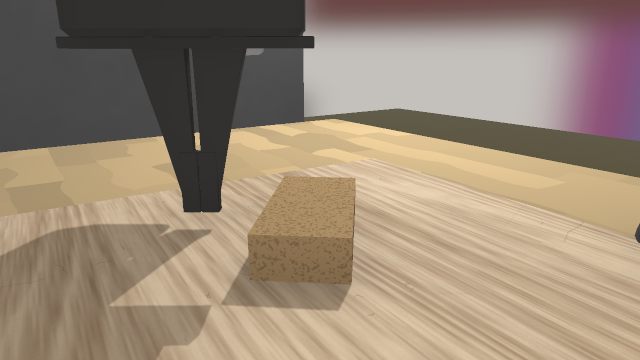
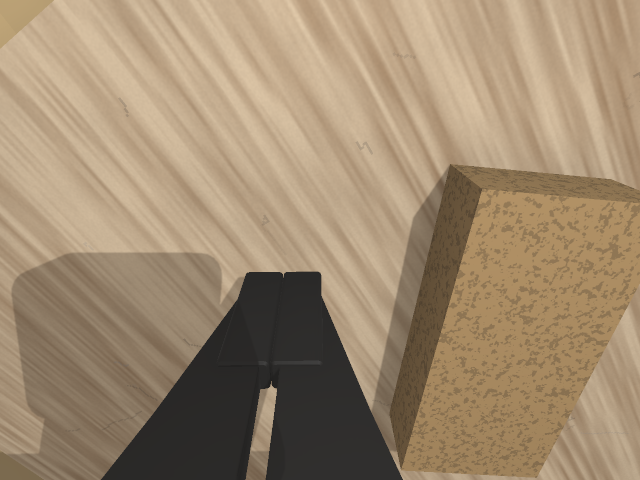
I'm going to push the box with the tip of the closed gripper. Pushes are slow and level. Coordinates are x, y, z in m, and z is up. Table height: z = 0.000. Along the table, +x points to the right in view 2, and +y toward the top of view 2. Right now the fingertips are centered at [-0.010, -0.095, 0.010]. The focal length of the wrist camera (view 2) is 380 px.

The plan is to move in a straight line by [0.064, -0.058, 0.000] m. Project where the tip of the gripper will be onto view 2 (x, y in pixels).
[471, 419]

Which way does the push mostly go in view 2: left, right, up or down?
right

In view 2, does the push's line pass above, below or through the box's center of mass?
Below it

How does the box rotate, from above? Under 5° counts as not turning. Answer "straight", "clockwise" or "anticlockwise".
anticlockwise

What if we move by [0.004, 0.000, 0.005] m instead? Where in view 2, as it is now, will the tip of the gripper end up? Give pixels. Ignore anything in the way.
[295, 291]

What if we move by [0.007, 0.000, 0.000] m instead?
[309, 282]
